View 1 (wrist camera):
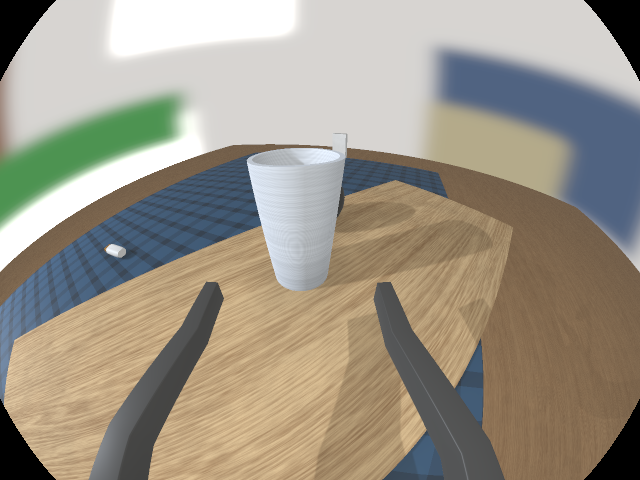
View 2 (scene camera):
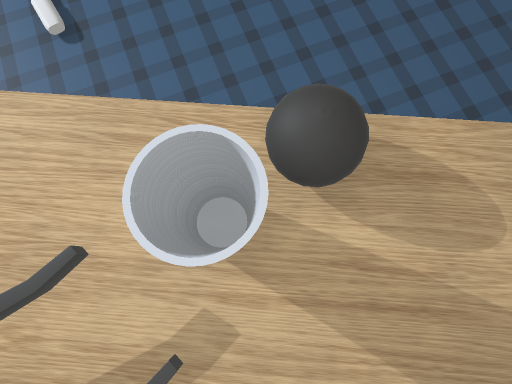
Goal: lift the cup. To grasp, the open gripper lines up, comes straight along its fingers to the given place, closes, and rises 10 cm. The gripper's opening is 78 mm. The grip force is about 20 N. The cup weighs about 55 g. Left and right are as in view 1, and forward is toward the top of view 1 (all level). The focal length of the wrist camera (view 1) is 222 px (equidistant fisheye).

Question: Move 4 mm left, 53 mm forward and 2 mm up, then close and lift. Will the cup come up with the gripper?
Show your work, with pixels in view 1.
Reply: Open fingertips: (241, 233) and (354, 232)
Their height above the table: 51 mm
Way in: clear.
The fingers overlap it by 10 mm from their tips.
They meet a corner or a slope.
That's too steep for friction to hold.
Answer: No.
